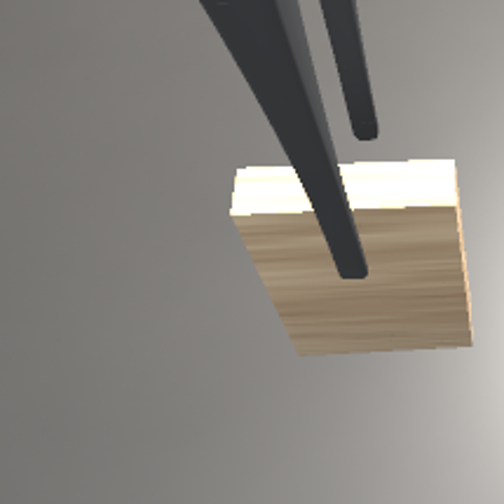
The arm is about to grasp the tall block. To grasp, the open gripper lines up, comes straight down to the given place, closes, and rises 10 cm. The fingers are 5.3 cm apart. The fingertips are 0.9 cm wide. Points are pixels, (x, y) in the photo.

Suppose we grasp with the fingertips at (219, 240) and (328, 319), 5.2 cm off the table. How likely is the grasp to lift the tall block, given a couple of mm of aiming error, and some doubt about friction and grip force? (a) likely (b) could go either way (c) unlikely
c
